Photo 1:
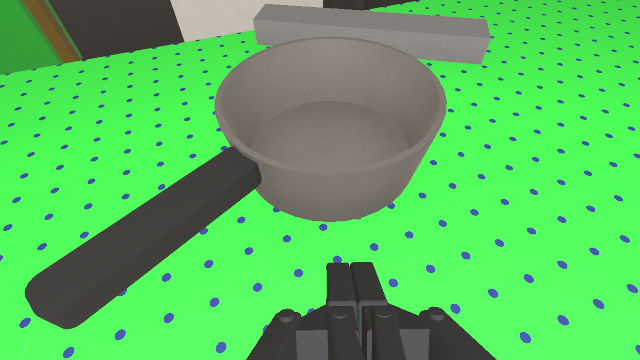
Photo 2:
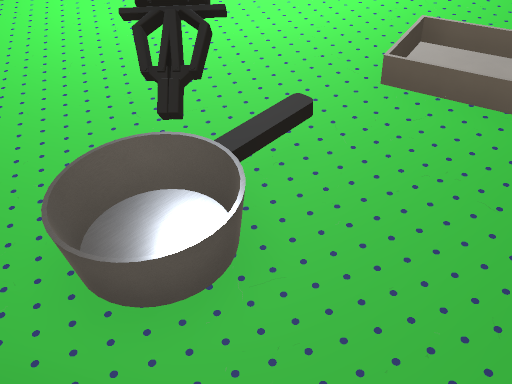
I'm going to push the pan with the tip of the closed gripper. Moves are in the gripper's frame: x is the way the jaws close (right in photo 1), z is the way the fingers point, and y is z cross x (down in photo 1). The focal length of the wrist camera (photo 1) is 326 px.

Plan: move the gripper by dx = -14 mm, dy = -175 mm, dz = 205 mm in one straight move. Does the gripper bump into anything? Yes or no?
Yes
